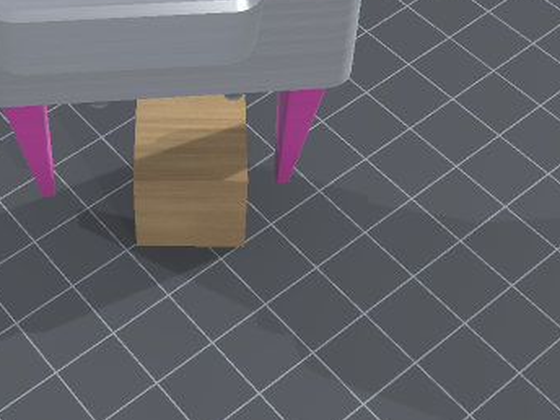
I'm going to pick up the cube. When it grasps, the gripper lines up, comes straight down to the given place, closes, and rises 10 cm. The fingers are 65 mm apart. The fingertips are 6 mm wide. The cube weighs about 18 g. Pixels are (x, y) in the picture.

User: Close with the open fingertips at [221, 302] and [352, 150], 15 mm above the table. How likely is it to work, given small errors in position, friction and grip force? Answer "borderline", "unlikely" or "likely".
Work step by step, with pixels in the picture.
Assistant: Way in: clear.
Between the pads: nothing. They close 8 mm to the side of it.
Answer: unlikely
